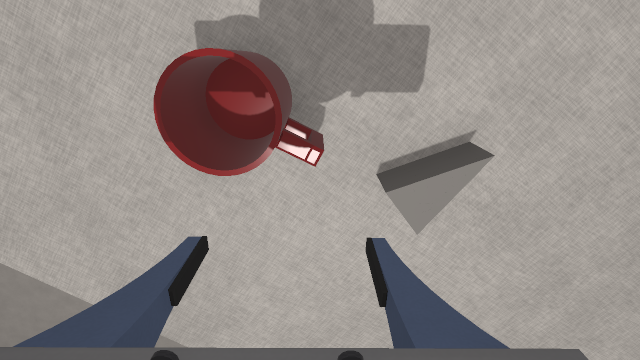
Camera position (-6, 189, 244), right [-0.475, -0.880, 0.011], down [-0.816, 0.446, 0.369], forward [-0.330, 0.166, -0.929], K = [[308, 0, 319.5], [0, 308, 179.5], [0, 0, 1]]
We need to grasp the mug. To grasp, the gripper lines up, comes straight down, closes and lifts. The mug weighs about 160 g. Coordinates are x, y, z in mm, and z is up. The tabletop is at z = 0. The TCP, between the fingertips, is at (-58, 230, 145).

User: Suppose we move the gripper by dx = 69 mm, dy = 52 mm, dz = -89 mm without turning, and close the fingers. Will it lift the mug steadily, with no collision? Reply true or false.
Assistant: true
